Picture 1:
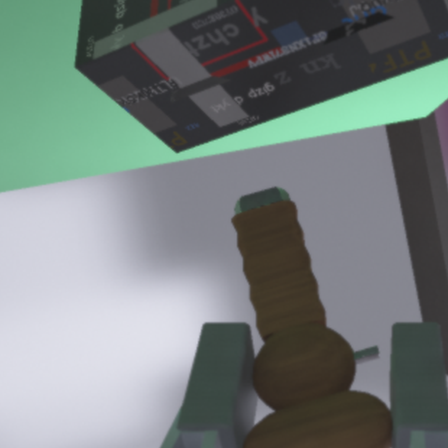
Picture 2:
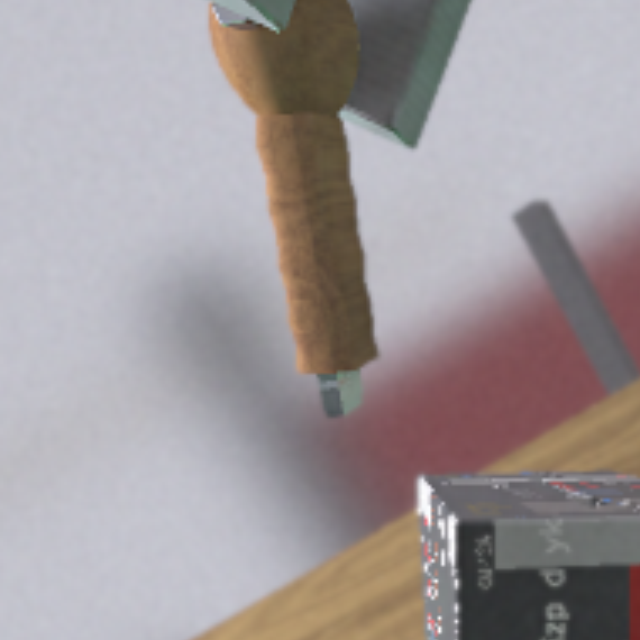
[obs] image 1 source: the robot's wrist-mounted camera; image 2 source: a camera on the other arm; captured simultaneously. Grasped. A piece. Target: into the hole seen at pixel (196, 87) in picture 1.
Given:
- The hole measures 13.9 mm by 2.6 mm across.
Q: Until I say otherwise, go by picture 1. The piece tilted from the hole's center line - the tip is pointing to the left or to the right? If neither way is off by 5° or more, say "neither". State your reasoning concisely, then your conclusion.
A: Tip at [258, 193]
50 mm back along its center line: [314, 410]
If it were straight, that would be at [263, 418]
The difference has a component of 51.2 px to the right
At about 5.26 px/mm, that's 51.2 / 5.26 = 9.7 mm
Its rear end leans asin(9.7 / 50) = 11° that way, so its tip points to the left
Answer: left
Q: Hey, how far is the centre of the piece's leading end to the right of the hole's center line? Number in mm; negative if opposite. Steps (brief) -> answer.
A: Tip at [258, 193], hole at [196, 87]
Gap along the axis ≈ 9.5 mm
Pushed straight in, it lands at [258, 157]
Its miss has a component of 61.8 px to the right
Scale that way ≈ 4.91 px/mm
Offset = 61.8 / 4.91 = 12.6 mm
Answer: +12.6
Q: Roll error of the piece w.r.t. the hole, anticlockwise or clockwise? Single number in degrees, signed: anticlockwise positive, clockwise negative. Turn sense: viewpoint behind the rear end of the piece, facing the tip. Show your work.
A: Across its tip, its midline runs from [236, 199] to [281, 186]
Matched to the hole, that would run from [239, 202] to [278, 183]
So it's rolled about 18° clockwise
Answer: -18
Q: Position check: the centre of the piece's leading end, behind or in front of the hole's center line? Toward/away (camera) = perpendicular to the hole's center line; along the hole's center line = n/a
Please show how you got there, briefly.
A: Picture 1: tip at [258, 193], hole at [196, 87]
Picture 2: tip at [347, 409], hole at [537, 479]
Let g be the gap along the axis, d the offset away from picture 1's camera, and s the offset to the right in picture 1
s ≈ 12.6 mm
In picture 1 it looks 20.7 mm out along the axis: 0.76 g + 0.65 d - 0.04 s = 20.7
In picture 2 it looks -24.7 mm across the axis (right is positive): -0.91 d - 0.4 s = -24.7
Solving: g = 9.4 mm, d = 21.6 mm
Answer: behind
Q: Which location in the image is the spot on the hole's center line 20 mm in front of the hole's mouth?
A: [194, 175]
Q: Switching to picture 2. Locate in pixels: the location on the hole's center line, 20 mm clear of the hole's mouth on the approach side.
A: [534, 325]
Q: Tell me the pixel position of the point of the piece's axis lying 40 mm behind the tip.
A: [289, 53]
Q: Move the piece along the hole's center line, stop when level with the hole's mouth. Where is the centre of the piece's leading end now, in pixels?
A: [352, 483]
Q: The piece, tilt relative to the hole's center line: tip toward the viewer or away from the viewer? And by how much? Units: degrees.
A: away, 10°
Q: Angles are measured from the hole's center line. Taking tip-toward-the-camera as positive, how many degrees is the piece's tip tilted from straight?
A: -10 degrees
